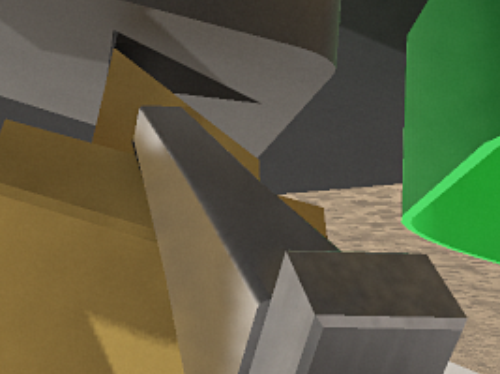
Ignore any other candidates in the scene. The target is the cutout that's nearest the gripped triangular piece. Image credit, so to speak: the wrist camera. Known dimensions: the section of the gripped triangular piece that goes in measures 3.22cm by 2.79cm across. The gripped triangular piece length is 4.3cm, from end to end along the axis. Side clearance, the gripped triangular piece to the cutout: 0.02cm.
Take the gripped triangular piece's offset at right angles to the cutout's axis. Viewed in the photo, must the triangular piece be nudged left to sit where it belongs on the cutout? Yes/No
Yes
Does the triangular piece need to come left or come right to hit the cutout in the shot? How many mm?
Left, 1.0 mm
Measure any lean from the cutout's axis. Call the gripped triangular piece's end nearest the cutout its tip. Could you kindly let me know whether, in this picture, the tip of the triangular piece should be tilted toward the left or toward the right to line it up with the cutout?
The tip should be tilted toward the right.
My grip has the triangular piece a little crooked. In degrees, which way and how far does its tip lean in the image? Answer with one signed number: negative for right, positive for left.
2°
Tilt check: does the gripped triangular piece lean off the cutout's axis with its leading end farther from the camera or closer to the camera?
farther
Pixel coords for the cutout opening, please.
(158, 73)
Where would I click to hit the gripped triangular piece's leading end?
(153, 131)
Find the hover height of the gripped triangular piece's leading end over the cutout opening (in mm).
10.7 mm
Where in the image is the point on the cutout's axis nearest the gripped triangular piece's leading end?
(147, 129)
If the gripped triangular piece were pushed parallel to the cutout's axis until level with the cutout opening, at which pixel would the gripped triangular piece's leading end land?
(163, 75)
